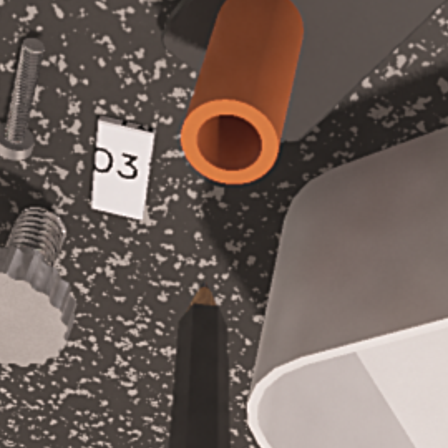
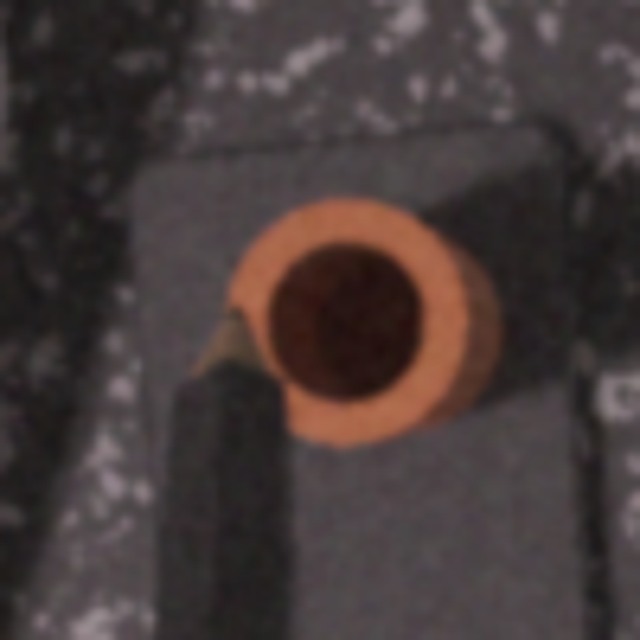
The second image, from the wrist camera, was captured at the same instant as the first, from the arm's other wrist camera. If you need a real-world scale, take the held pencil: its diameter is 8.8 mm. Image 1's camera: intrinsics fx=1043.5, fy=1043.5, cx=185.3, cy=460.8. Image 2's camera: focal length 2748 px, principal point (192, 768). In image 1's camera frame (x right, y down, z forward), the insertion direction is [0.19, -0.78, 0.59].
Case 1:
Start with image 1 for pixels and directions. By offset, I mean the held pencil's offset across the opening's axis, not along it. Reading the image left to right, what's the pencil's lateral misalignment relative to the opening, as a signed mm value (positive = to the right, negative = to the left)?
+2.4 mm

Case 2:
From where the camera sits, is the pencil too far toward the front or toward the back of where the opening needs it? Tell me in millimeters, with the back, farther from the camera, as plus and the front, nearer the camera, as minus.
+1.5 mm

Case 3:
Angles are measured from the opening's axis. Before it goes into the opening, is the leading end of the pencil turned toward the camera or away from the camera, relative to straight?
away

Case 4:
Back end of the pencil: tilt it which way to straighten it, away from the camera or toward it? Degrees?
Away from the camera, 23.7°

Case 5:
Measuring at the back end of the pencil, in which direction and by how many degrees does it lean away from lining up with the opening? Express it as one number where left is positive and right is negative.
-4.4°

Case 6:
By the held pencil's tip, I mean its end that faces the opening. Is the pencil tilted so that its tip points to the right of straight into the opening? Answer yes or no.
no
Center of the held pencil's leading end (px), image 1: (204, 284)
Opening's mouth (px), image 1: (229, 143)
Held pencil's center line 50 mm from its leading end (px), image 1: (200, 403)
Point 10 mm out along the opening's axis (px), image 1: (221, 171)
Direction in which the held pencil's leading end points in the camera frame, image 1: [0.03, -0.51, 0.86]
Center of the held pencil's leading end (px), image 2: (237, 310)
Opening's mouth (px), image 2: (345, 322)
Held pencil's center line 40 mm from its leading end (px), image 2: (229, 548)
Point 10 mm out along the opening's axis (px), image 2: (331, 320)
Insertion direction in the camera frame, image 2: [0.18, -0.14, 0.97]
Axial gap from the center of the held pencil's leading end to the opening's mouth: 42.4 mm
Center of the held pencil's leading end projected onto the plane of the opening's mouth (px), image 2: (314, 322)
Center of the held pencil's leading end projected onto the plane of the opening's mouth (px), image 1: (238, 151)

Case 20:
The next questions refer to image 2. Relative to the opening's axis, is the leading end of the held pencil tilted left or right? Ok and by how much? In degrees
Left, 8.0°

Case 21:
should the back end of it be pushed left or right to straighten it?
left
